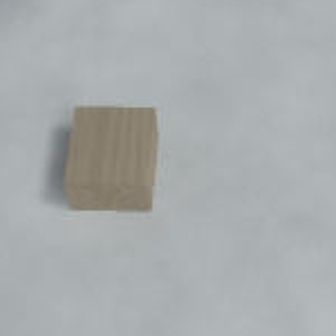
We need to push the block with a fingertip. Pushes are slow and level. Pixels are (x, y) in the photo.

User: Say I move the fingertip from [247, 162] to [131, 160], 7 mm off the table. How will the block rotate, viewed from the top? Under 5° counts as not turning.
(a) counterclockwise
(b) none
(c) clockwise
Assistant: b
